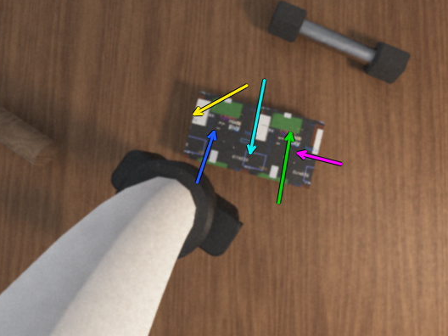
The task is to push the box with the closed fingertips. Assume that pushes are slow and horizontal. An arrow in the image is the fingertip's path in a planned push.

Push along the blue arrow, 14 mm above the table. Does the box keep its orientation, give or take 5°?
No.
